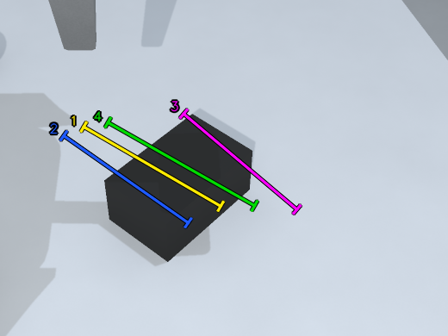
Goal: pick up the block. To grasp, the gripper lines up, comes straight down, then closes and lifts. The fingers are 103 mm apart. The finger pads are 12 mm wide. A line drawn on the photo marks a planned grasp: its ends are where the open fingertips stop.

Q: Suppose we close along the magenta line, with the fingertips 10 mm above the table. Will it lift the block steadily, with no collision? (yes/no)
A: no
